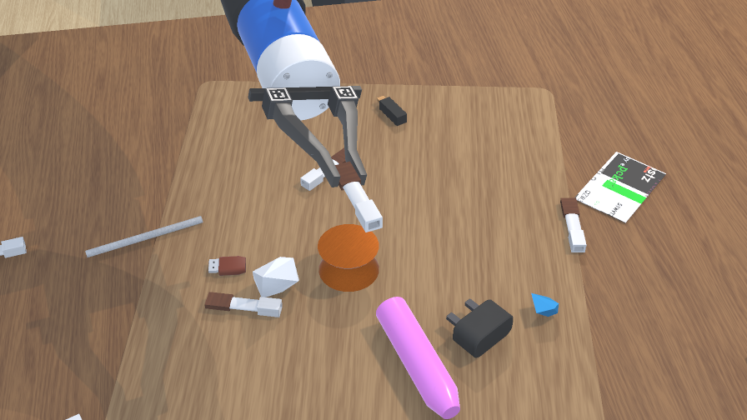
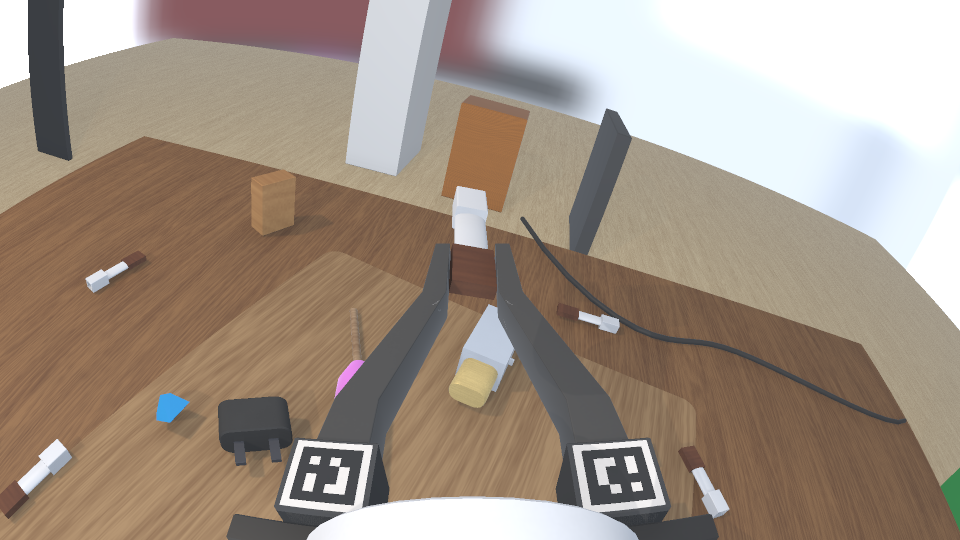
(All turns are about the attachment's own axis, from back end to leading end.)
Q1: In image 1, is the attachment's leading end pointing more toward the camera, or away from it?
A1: Toward

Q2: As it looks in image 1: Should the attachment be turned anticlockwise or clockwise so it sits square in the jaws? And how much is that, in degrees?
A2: Clockwise, 13°
